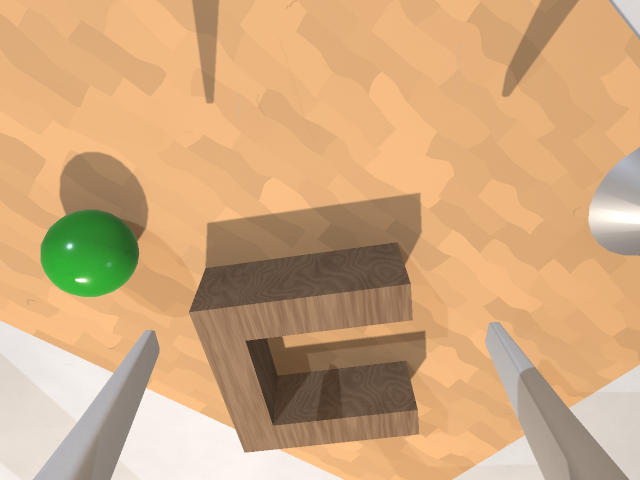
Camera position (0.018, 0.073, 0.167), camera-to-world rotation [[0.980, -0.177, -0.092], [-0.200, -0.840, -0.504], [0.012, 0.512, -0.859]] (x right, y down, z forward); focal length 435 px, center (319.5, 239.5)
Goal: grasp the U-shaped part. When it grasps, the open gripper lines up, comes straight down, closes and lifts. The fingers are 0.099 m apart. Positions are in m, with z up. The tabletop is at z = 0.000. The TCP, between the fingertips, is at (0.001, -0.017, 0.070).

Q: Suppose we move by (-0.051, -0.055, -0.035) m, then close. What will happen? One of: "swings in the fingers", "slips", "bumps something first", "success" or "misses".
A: misses
